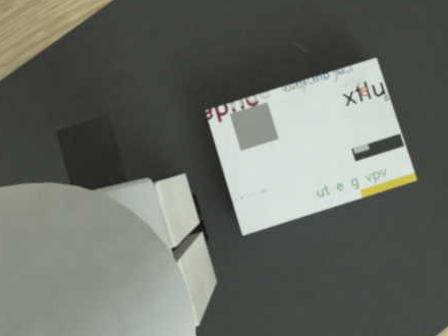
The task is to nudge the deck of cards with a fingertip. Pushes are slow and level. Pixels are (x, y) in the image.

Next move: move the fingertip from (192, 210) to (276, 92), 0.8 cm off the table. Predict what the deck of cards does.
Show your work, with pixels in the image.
In the image, it goes mostly up.
The center of mass is at (309, 145).
The push's line passes left of the center of mass.
Pushing up, left of the center of mass, turns it clockwise.
Answer: It slides, and turns clockwise by about 25° (seen from above).
